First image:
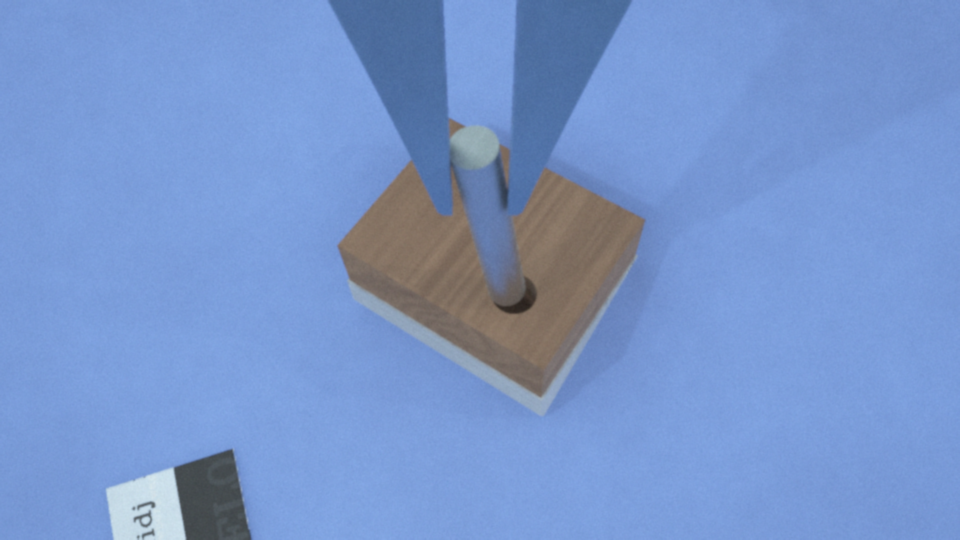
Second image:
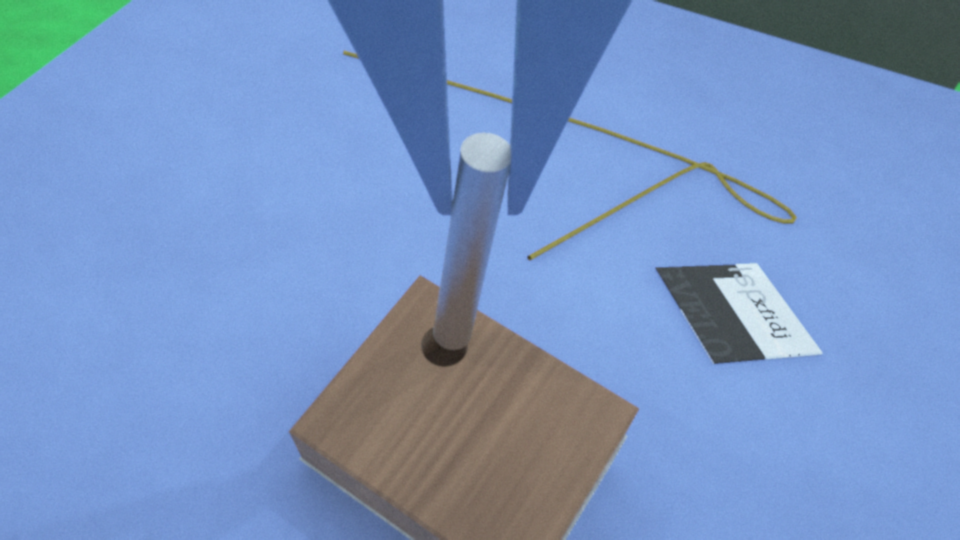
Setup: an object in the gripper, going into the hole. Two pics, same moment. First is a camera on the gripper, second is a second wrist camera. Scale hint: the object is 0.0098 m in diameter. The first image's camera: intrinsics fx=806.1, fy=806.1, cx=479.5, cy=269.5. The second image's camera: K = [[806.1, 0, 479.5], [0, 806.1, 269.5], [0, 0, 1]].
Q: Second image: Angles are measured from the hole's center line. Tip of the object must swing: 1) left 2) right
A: 2
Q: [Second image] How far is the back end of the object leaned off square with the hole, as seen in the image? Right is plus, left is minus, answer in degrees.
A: 5°
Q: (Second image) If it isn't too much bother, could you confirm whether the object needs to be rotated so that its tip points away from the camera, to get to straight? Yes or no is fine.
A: Yes
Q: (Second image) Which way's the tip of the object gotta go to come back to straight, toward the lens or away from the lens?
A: Away
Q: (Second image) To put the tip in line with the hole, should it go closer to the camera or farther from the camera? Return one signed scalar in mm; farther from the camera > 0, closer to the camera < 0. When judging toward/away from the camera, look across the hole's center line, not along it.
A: -1.0
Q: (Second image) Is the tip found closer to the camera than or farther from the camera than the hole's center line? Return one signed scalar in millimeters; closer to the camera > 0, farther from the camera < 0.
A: -1.0
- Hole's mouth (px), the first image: (514, 293)
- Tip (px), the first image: (506, 288)
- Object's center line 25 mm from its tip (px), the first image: (496, 246)
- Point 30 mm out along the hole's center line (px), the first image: (515, 236)
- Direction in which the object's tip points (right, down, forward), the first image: [0.12, 0.42, 0.90]
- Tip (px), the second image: (452, 332)
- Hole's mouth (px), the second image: (444, 345)
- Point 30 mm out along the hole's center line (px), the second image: (443, 287)
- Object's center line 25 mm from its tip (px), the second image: (462, 278)
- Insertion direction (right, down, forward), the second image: [-0.03, 0.51, 0.86]
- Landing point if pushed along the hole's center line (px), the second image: (452, 341)
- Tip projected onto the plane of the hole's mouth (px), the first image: (506, 297)
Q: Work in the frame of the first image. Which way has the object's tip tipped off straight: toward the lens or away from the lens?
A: Away from the lens, by 4°.
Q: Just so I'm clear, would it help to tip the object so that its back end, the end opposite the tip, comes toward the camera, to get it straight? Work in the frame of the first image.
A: No
